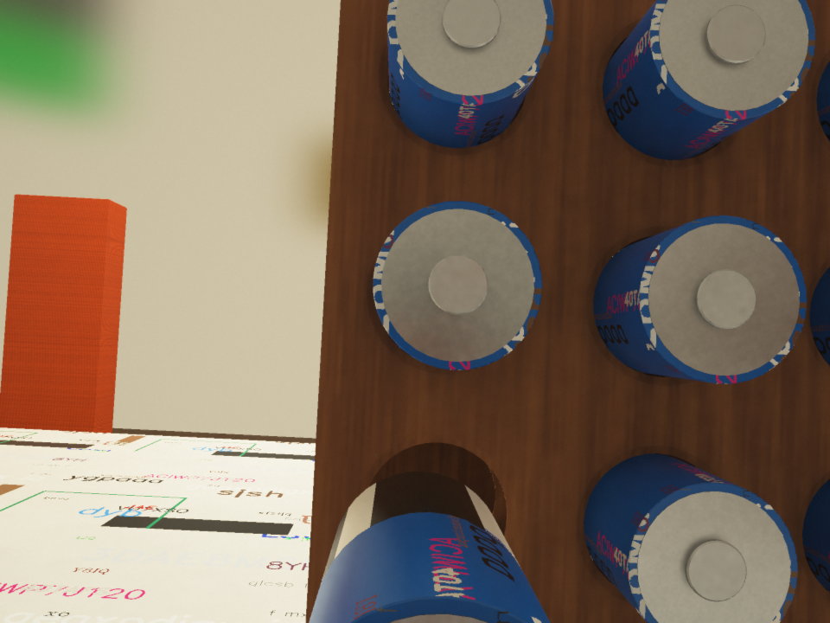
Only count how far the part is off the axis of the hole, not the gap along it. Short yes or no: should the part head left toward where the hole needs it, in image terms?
No
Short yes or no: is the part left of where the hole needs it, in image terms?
Yes
